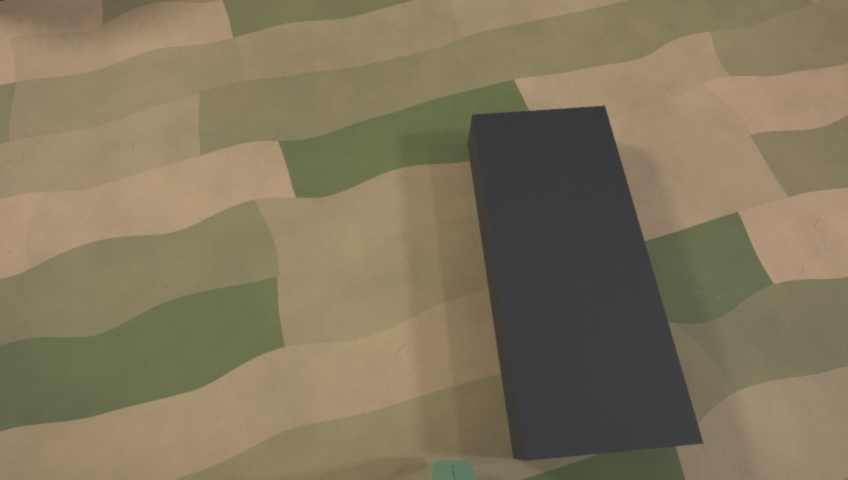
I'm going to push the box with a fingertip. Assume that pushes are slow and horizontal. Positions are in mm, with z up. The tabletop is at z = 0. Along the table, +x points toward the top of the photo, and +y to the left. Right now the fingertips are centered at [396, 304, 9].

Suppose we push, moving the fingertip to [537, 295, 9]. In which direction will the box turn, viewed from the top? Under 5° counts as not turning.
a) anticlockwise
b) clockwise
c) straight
c
